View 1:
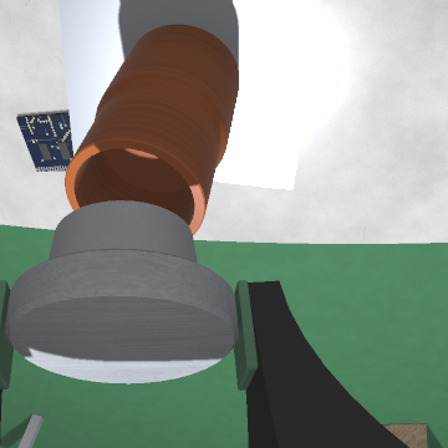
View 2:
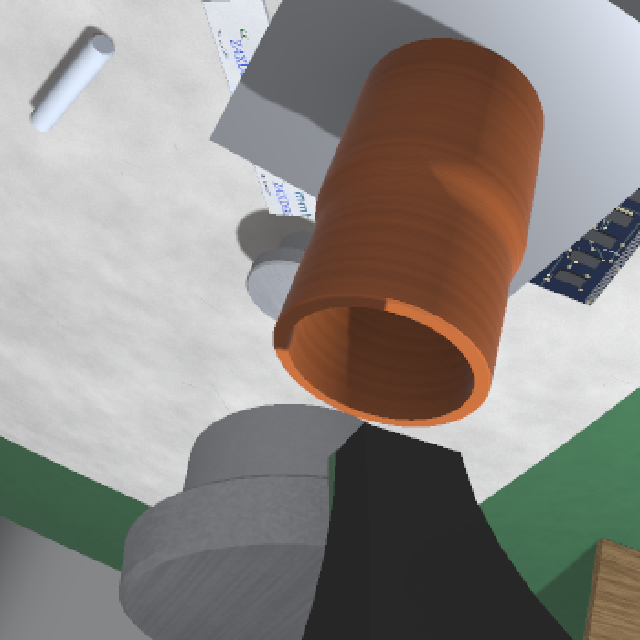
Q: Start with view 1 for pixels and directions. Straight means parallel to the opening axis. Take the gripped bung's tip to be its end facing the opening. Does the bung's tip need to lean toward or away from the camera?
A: It needs to lean away from the camera.
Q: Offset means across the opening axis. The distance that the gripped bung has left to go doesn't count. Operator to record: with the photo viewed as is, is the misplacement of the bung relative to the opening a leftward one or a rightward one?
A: Rightward
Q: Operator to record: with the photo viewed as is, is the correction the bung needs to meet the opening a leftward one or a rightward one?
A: Leftward
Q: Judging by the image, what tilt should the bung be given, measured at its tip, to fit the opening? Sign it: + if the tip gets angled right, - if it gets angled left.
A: 17°
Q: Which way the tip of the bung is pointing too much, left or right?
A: It points too much to the left.
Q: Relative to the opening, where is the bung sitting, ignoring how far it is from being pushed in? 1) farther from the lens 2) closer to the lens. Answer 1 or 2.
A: 2
